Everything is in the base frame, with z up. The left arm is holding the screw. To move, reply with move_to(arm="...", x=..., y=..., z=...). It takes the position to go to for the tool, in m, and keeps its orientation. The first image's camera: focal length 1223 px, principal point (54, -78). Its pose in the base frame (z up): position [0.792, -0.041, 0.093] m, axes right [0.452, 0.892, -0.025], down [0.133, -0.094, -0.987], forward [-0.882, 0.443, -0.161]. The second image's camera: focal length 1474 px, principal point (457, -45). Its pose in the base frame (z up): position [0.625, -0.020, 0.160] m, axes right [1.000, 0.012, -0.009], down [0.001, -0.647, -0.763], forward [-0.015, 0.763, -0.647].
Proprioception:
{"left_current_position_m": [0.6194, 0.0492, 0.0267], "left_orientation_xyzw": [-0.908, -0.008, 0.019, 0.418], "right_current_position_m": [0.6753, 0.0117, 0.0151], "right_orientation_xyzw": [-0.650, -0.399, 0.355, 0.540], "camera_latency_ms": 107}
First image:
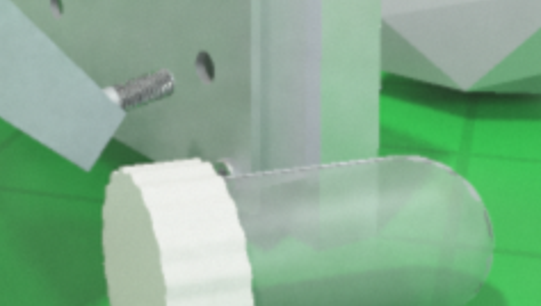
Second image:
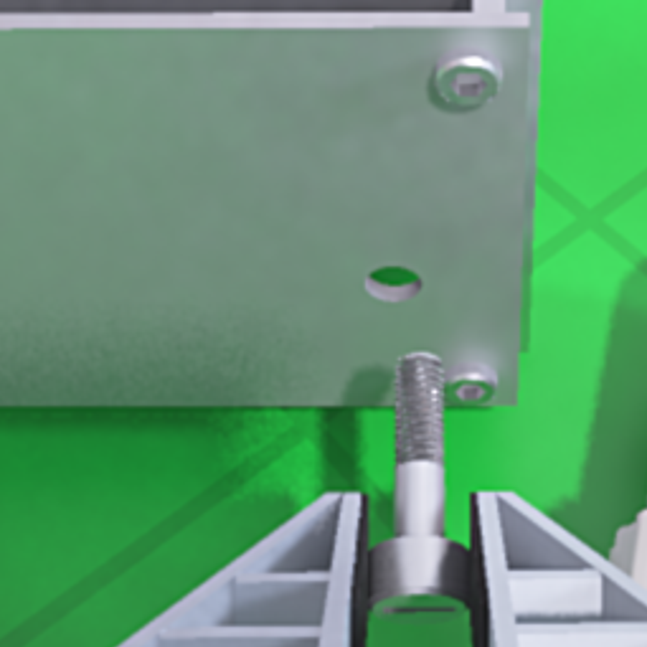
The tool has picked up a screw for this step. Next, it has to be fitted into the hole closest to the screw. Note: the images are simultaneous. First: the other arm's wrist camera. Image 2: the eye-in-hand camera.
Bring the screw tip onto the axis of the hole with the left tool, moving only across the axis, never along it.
move_to(arm="left", x=0.6164, y=0.0492, z=0.0269)
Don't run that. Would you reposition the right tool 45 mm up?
move_to(arm="right", x=0.6753, y=0.0117, z=0.0601)
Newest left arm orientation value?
[-0.908, -0.008, 0.019, 0.418]
